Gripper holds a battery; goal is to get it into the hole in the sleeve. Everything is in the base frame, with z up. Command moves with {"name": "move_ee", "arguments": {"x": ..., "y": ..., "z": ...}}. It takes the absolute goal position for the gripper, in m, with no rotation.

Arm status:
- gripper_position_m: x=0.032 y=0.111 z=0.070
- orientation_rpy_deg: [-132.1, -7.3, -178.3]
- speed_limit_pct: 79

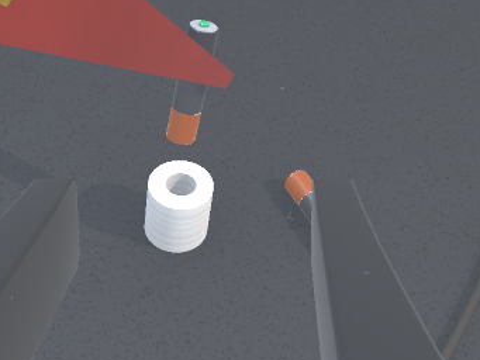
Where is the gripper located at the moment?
x=0.032 y=0.111 z=0.070
